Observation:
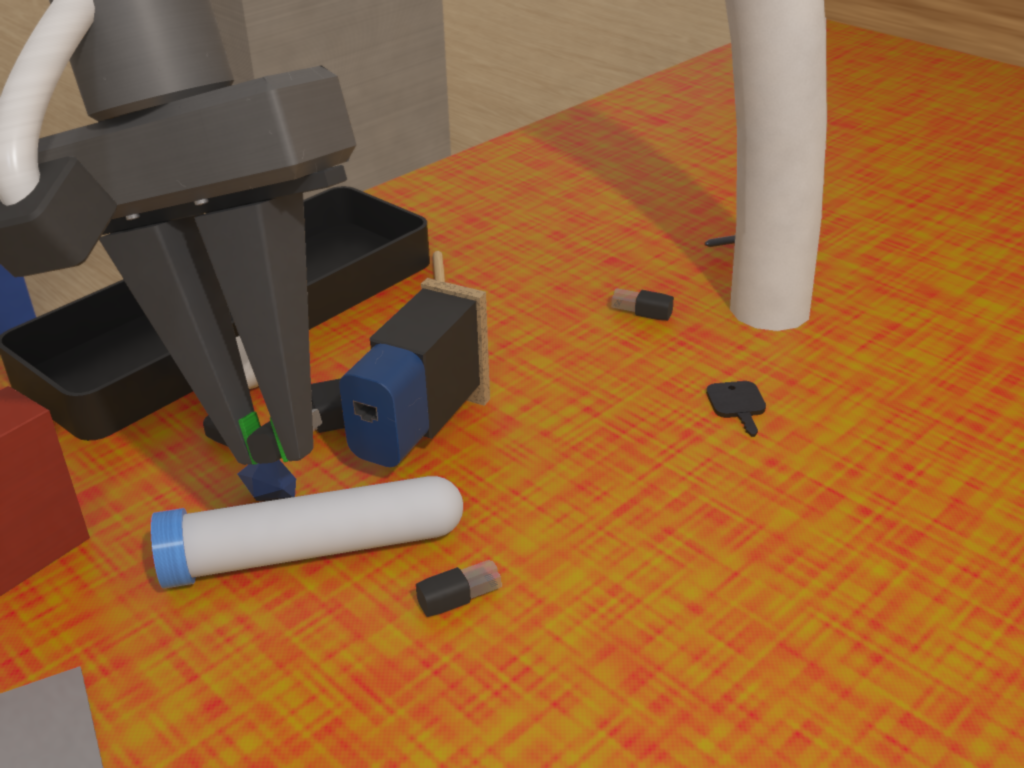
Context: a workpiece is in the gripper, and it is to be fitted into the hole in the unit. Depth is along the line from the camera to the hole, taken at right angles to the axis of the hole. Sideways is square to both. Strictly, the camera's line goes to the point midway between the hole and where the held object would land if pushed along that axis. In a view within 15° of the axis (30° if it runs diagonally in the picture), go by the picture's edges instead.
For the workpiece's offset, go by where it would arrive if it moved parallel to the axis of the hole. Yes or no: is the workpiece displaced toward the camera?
Yes
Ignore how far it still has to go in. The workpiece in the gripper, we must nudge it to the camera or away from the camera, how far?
Away from the camera, 18 mm.
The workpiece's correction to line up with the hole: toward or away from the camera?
Away
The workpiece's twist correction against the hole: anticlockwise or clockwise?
The twist correction is clockwise.
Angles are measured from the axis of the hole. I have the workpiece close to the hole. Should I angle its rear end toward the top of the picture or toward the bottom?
Bottom
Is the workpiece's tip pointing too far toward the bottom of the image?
Yes
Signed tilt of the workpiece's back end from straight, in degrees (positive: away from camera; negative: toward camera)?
-11.1°
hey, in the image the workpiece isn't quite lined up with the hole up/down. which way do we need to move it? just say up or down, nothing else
down
